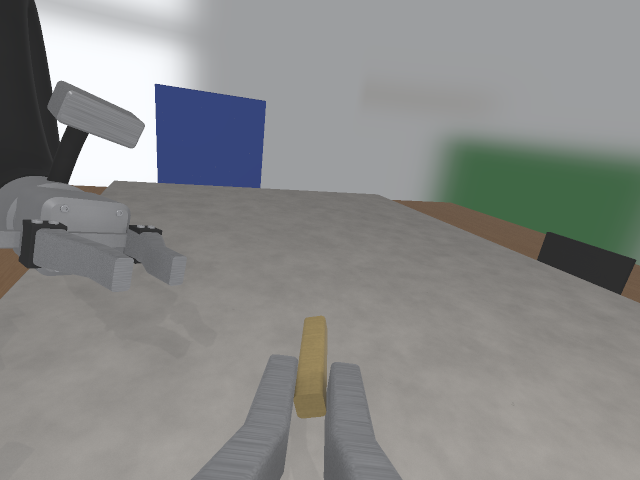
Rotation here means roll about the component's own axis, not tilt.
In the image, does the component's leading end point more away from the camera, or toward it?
Away

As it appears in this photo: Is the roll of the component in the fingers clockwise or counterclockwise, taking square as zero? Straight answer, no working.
Counterclockwise
